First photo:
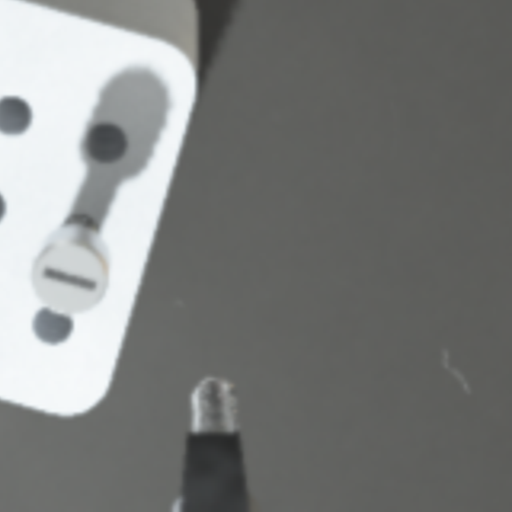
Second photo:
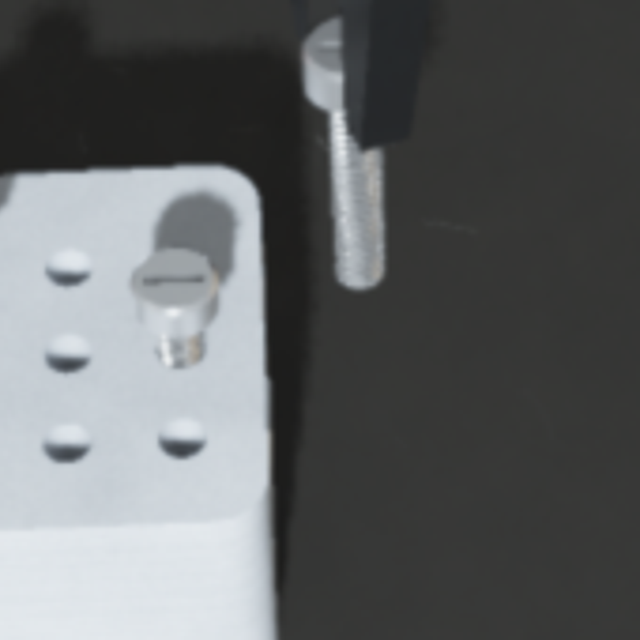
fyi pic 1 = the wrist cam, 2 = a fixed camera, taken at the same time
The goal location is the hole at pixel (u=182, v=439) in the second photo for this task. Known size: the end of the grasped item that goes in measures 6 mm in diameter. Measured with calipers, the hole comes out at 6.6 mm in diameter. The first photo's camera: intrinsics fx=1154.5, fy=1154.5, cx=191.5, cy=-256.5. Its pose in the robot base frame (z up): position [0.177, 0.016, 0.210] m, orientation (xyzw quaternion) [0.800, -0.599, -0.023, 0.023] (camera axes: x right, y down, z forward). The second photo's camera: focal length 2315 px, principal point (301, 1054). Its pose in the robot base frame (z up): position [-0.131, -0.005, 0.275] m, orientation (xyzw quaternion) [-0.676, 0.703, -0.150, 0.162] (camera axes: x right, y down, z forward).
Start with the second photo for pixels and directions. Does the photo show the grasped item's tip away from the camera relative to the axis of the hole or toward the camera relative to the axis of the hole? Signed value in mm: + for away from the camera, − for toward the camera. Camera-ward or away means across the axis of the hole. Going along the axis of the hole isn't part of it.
8.0
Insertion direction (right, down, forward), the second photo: [0.03, 0.43, 0.90]
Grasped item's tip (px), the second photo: (360, 272)
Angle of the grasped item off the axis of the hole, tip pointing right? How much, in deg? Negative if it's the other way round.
1
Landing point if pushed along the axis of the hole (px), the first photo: (213, 317)
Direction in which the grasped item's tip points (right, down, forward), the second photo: [0.05, 0.49, 0.87]
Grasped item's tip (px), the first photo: (214, 396)
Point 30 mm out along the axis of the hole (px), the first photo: (22, 455)
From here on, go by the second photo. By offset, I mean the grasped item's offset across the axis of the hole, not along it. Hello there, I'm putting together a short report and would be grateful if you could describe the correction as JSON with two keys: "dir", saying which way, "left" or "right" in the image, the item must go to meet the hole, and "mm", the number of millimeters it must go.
{"dir": "left", "mm": 23.8}
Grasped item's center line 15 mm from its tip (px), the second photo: (356, 173)
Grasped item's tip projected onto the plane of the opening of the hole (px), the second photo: (360, 381)
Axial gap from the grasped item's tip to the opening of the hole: 19.7 mm
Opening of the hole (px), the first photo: (52, 325)
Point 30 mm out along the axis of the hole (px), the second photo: (164, 270)
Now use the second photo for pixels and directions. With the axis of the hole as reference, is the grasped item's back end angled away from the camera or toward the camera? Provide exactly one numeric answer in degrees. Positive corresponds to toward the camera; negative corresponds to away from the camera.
-4
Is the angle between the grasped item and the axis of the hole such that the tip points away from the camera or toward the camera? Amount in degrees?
Toward, 4°
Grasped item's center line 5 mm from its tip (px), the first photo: (215, 417)
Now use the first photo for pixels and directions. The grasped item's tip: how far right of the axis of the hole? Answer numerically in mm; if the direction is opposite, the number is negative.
24.8
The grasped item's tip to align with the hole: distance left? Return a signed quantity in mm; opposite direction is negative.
24.8
